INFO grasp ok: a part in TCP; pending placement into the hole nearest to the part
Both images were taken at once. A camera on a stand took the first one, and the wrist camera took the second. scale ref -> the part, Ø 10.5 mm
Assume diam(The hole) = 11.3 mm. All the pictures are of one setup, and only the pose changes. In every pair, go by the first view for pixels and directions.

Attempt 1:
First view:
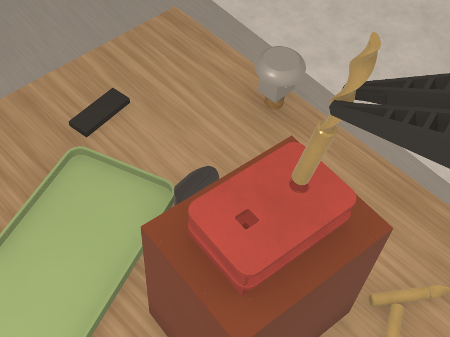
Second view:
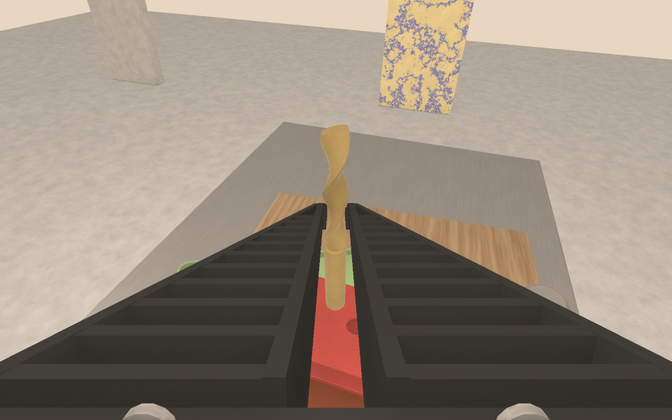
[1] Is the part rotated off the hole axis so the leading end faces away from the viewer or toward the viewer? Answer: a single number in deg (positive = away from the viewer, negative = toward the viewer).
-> 4

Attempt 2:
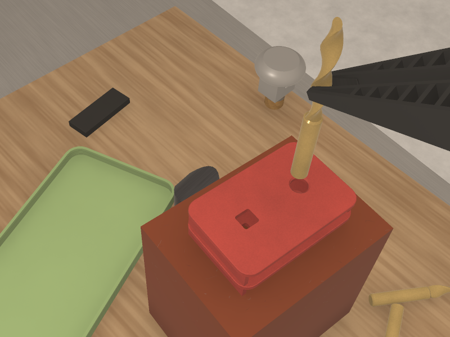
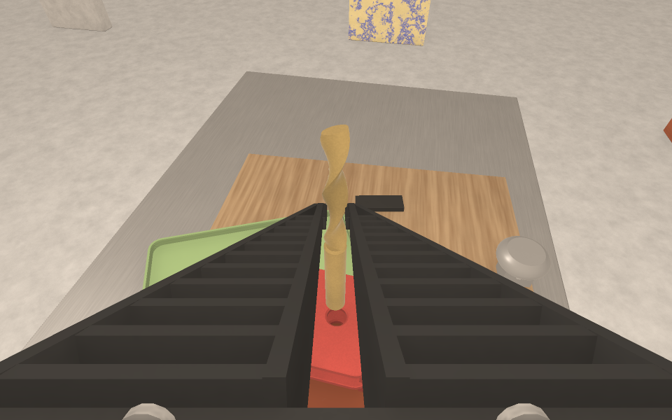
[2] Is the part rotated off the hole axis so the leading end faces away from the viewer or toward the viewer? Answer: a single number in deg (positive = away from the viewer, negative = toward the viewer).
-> 0

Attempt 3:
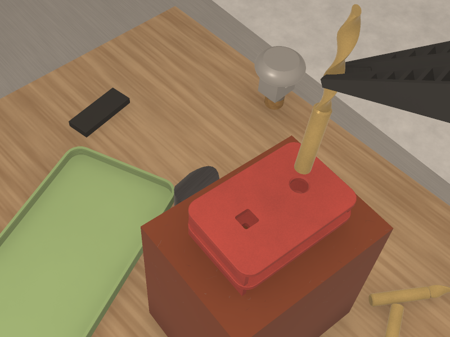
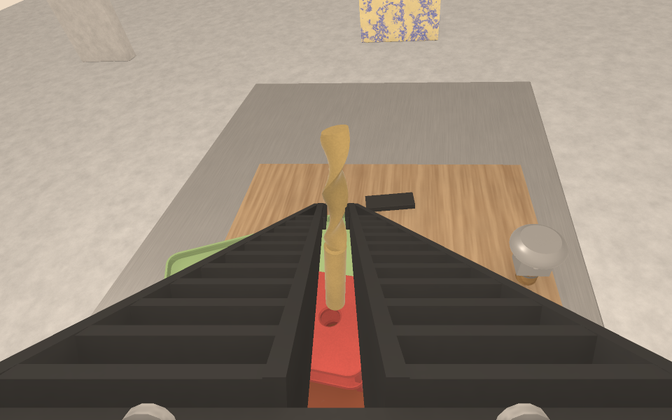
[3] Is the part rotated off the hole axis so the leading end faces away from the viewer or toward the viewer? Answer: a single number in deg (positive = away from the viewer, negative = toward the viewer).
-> -6
